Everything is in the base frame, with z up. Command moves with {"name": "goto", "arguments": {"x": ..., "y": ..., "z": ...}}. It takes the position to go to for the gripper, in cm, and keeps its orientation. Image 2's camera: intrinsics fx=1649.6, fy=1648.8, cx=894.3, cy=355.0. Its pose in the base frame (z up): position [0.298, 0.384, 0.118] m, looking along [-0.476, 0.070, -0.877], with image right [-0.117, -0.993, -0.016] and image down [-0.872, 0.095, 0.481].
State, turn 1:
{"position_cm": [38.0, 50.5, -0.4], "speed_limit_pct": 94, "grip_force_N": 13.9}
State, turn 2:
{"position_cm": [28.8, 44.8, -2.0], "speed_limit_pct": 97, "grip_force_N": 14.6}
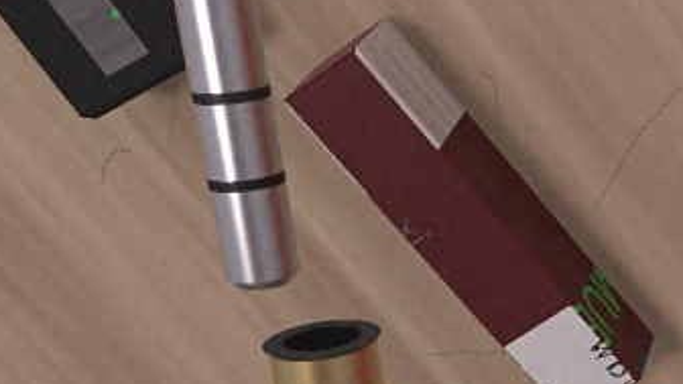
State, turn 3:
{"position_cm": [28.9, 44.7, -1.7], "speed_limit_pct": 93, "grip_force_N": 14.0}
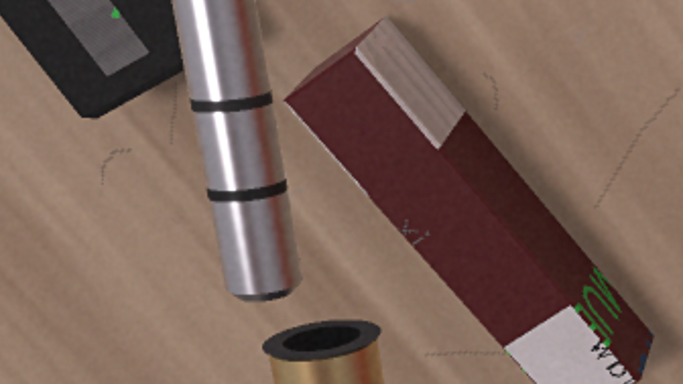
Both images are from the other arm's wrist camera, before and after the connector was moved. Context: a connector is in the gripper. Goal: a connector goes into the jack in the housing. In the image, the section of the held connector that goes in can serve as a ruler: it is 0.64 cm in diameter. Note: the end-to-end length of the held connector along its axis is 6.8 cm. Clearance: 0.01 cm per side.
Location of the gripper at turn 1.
[38.0, 50.5, -0.4]
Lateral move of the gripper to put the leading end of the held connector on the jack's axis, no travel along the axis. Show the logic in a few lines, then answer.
Now at [28.9, 44.7, -1.7]
Move by [0.0, -0.4, 0.0]
x: 28.9 + 0.0 = 28.9
y: 44.7 - 0.4 = 44.3
z: -1.7 + 0.0 = -1.7
Final answer: {"name": "goto", "arguments": {"x": 28.9, "y": 44.3, "z": -1.7}}
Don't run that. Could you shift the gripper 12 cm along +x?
{"name": "goto", "arguments": {"x": 40.9, "y": 44.7, "z": -1.7}}
